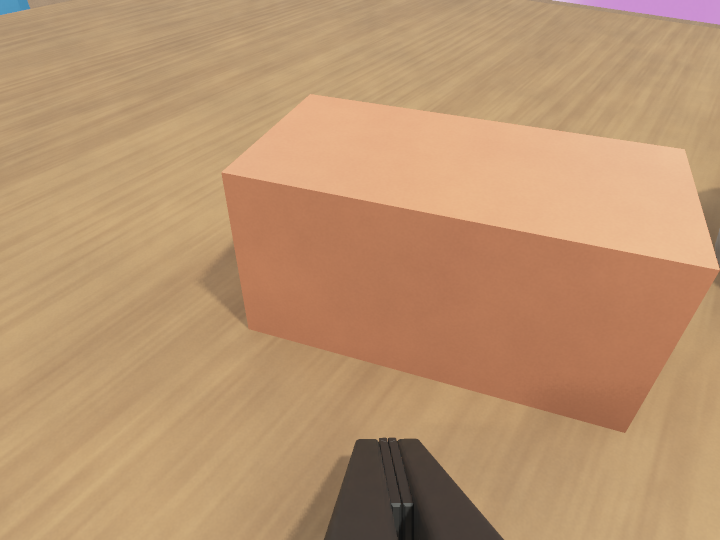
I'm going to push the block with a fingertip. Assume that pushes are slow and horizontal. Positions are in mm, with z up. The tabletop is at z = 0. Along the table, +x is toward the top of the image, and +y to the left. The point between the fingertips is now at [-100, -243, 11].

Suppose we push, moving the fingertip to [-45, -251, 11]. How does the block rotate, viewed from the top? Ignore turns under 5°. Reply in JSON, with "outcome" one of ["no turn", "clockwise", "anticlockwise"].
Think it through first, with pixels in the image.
The push goes from [387, 454] to [403, 309].
In the image, it goes mostly up.
The center of mass is at [451, 245]. Projected to the push's height, it's at [444, 290].
The push's line passes left of the center of mass.
Pushing up, left of the center of mass, turns it clockwise.
Answer: {"outcome": "clockwise"}

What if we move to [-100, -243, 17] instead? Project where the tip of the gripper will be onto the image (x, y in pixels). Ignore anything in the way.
[388, 442]

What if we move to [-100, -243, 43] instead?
[393, 377]
